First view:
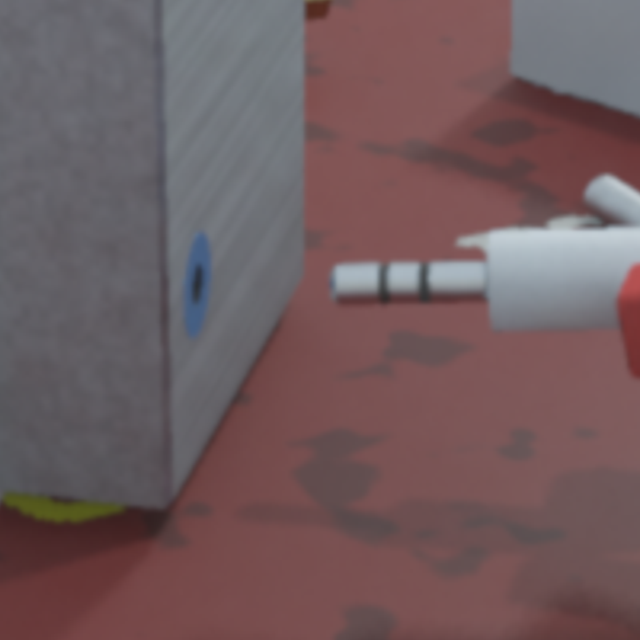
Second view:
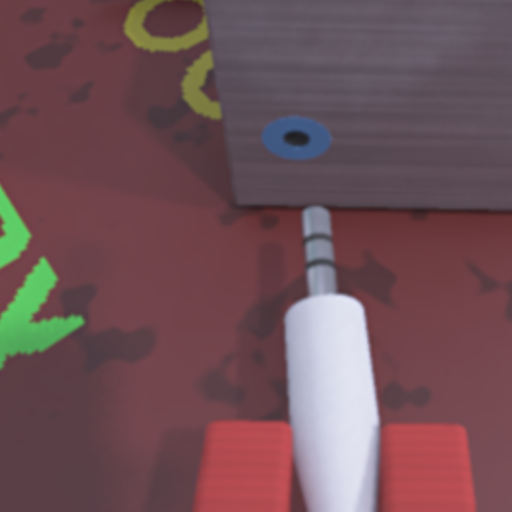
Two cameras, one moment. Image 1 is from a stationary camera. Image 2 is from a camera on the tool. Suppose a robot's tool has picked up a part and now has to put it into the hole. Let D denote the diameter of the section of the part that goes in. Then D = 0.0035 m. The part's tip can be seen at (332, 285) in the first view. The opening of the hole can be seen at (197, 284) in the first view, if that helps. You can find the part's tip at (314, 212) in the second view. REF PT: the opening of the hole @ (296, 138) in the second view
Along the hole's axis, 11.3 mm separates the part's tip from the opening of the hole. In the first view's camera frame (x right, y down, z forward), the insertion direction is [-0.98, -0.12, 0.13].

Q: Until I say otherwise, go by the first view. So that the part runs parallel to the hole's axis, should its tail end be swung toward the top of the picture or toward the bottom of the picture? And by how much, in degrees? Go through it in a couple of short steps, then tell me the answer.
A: Tip at (332, 285)
20 mm back along its center line: (561, 280)
If it were straight, that would be at (558, 309)
The difference has a component of 28.8 px toward the top of the picture
At about 11.68 px/mm, that's 28.8 / 11.68 = 2.5 mm
Its tail end leans asin(2.5 / 20) = 7° that way, so its tip points toward the bottom of the picture
So: 7° down

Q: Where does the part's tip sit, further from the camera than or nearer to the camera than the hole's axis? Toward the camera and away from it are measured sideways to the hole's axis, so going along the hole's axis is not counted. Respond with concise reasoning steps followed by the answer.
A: The first view: tip at (332, 285), hole at (197, 284)
The second view: tip at (314, 212), hole at (296, 138)
Let g be the gap along the axis, d the offset away from the first view's camera, and s the offset downward in the first view
s ≈ -1.2 mm
In the first view it looks 11.6 mm out along the axis: 0.97 g + 0.24 d = 11.6
In the second view it looks 2.9 mm across the axis (right is positive): 0.94 d - 0.35 s = 2.9
Solving: g = 11.3 mm, d = 2.6 mm
So: Further

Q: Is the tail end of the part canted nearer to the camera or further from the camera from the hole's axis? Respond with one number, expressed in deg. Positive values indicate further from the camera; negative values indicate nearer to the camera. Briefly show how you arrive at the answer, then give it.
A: If it were straight, the part would be seen about 78° from end-on
It's seen about 83° from end-on
Its tail end leans 83 - 78 = 5° further from the camera, so its tip points nearer to the camera
So: 5
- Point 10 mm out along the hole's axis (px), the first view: (309, 297)
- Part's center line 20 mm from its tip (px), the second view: (329, 369)
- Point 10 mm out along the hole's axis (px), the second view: (291, 202)
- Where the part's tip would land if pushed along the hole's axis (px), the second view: (318, 139)
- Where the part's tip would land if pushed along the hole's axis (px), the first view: (205, 271)
